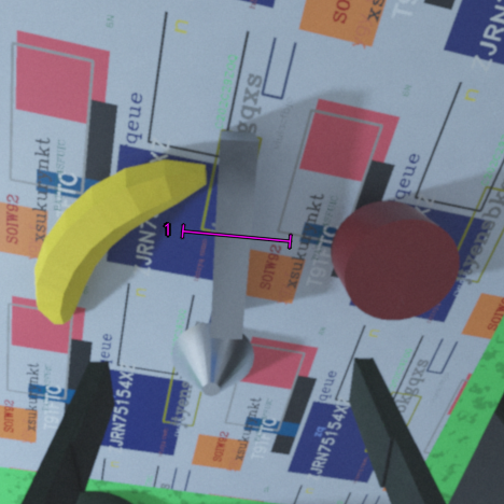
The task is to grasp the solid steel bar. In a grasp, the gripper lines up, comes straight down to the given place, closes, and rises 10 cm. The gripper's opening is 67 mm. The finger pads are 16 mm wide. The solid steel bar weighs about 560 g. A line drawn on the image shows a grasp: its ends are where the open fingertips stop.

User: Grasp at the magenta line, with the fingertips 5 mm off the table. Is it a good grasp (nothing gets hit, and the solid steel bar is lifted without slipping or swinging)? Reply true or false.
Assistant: true
